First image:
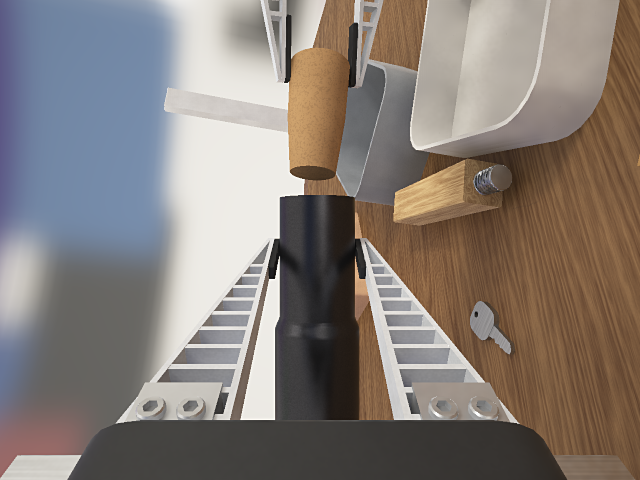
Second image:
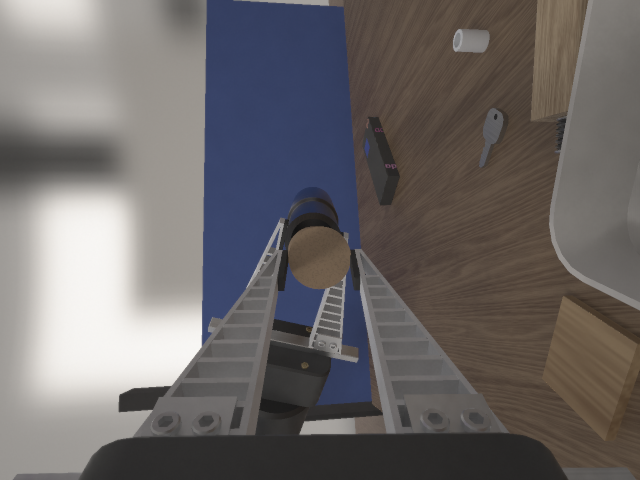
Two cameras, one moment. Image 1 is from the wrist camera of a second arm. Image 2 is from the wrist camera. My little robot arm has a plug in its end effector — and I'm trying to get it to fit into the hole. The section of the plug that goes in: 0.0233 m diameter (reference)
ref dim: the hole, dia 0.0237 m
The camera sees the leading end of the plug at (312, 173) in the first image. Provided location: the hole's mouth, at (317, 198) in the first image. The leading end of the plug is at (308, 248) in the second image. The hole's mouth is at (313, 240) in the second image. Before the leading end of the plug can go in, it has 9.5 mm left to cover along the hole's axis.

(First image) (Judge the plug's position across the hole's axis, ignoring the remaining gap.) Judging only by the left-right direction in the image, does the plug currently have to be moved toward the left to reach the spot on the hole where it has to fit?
No
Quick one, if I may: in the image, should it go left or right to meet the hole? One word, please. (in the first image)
right
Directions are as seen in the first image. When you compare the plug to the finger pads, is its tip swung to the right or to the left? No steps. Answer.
left
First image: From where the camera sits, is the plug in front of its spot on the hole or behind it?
in front
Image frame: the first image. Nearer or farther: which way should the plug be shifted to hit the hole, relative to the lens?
Farther
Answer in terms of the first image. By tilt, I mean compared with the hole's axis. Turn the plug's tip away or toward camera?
away
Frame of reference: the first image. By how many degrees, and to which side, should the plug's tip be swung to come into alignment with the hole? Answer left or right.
4 degrees, right
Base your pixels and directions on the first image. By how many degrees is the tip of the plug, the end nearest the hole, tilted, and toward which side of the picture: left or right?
4° to the left
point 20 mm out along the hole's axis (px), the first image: (317, 147)
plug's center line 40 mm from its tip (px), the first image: (319, 79)
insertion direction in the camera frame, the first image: [0.00, 1.00, 0.03]
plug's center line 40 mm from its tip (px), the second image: (318, 256)
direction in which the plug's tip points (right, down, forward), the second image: [-0.12, -0.06, 0.99]
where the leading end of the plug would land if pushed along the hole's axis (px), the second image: (308, 243)
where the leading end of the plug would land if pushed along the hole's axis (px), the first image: (312, 197)
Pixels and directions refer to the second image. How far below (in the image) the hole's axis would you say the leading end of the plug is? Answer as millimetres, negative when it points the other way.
2
